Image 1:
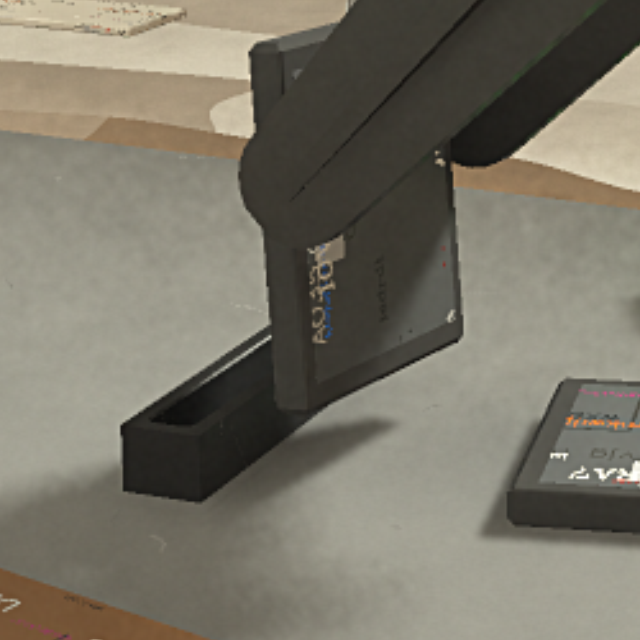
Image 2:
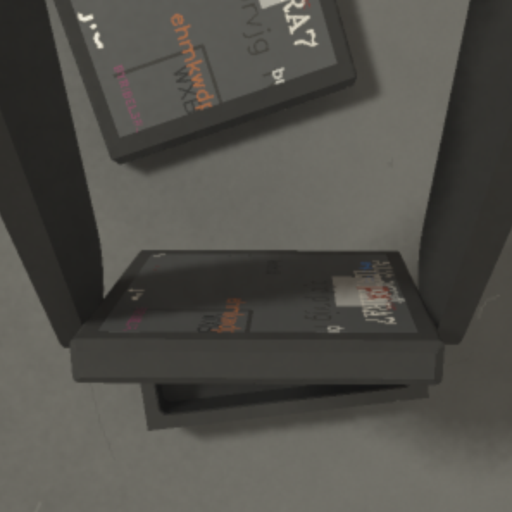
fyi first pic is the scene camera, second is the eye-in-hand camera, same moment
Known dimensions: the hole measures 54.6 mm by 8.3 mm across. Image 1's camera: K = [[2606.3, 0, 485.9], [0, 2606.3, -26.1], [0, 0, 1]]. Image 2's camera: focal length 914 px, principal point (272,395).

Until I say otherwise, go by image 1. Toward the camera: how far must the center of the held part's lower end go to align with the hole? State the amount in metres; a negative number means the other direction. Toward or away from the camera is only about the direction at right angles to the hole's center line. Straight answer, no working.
-0.0111

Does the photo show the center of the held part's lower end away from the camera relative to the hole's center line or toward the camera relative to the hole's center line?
toward

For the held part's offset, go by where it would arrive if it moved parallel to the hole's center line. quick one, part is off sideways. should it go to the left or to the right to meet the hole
to the left

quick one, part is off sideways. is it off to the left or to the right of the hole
to the right

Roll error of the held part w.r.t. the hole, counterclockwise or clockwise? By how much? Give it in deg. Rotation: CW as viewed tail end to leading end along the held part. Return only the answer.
clockwise, 6 degrees

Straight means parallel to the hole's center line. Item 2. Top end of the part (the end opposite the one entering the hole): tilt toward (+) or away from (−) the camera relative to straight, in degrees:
-6°

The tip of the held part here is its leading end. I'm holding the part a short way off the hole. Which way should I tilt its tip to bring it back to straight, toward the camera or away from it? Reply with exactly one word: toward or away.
away

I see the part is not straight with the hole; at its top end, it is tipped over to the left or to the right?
It is tipped to the left.

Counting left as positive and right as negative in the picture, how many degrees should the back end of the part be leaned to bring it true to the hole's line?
-3°
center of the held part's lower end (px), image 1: (375,376)
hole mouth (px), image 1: (244,370)
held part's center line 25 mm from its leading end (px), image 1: (364,235)
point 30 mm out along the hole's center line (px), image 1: (238,207)
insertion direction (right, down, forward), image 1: [0.02, 0.98, 0.20]
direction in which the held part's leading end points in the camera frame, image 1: [0.07, 0.99, 0.10]
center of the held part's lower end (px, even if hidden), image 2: (269,265)
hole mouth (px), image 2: (284,381)
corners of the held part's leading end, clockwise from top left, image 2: (145,254), (394,254), (393,276), (146,275)
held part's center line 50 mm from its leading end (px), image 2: (259,339)
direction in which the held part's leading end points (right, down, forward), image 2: [0.03, -0.36, 0.93]
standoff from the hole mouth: 0.0019 m
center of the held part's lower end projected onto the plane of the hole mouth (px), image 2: (269,263)
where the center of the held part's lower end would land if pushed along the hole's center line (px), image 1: (375,387)

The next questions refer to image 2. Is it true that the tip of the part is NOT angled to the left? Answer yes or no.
yes
